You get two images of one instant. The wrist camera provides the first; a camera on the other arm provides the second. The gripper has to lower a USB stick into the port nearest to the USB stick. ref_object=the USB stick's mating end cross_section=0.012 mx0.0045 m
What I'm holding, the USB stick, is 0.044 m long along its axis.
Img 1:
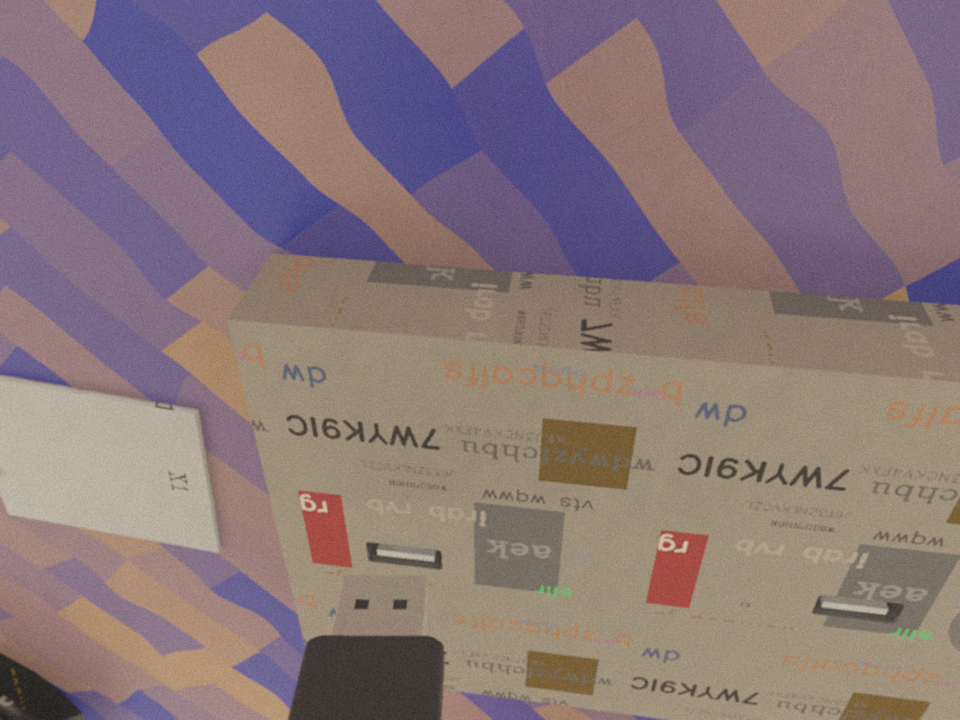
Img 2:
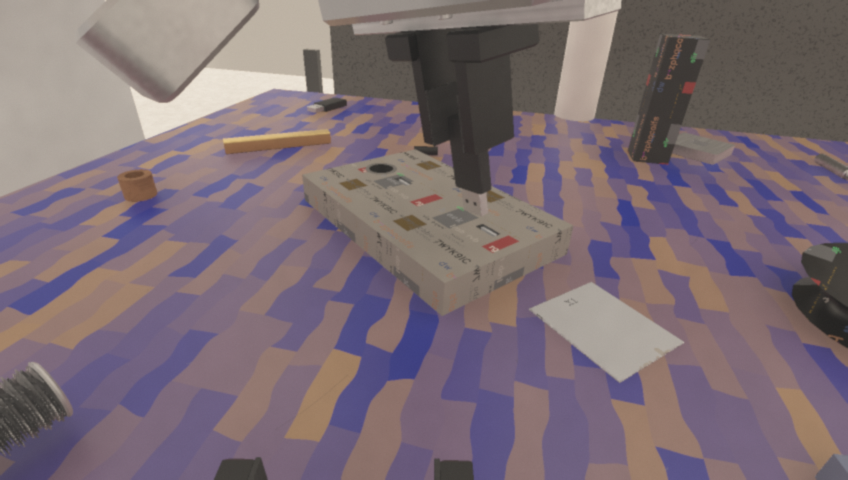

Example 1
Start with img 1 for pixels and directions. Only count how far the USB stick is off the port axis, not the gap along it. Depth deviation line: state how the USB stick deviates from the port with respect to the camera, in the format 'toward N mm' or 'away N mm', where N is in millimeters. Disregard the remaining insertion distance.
toward 9 mm

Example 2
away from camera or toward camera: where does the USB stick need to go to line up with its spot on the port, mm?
away from camera, 9 mm

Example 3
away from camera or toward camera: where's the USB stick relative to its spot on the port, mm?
toward camera, 9 mm

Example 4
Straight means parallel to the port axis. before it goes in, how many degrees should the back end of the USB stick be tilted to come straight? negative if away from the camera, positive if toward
-9°

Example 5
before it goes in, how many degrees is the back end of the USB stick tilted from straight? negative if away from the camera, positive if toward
+9°

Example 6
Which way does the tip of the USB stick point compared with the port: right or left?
Left

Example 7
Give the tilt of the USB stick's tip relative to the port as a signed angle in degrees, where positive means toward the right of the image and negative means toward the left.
-5°

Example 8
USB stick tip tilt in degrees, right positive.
-5
